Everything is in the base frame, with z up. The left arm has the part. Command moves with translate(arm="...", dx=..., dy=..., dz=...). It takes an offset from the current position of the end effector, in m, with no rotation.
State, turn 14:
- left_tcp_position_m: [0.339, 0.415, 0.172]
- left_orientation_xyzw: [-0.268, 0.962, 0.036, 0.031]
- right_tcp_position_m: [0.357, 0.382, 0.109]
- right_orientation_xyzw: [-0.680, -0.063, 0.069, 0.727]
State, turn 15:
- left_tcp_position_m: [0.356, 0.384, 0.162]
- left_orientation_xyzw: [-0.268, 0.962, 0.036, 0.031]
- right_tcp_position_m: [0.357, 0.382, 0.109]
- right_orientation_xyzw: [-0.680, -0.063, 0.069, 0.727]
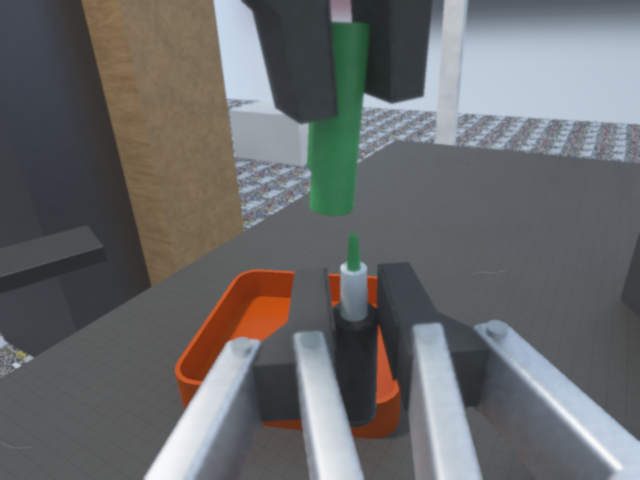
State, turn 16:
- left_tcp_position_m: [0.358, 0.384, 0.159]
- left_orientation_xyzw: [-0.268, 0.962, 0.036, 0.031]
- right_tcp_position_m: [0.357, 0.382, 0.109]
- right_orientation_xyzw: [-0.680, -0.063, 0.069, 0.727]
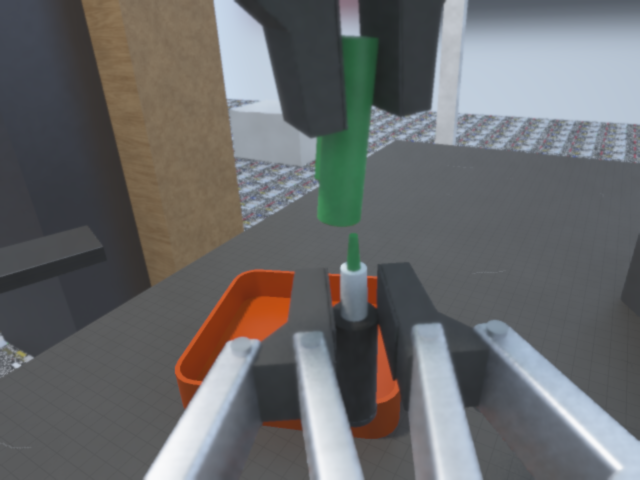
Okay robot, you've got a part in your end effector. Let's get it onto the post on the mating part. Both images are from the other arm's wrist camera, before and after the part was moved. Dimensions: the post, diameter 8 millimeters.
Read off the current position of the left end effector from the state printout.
[0.358, 0.384, 0.159]
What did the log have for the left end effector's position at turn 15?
[0.356, 0.384, 0.162]
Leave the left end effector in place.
translate(arm="left", dx=0.000, dy=0.000, dz=0.000)
